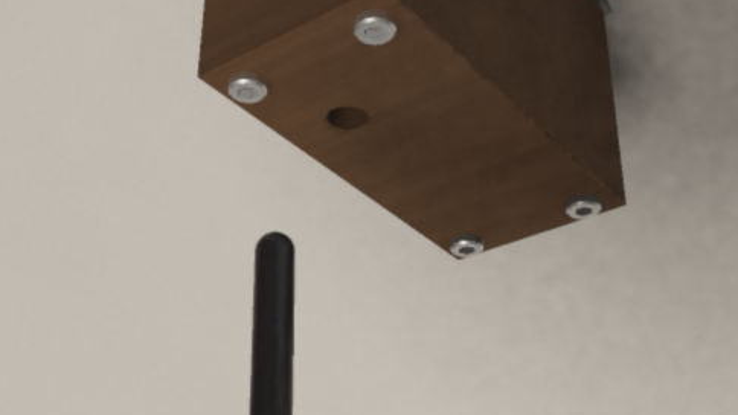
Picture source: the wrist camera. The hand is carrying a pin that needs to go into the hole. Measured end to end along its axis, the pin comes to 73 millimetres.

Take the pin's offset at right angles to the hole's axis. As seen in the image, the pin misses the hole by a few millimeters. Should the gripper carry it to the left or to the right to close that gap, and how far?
To the right, 10.1 mm

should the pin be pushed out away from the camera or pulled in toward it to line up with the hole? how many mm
pushed out away from the camera, 10.0 mm

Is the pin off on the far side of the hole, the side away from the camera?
No

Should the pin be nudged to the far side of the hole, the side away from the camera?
Yes
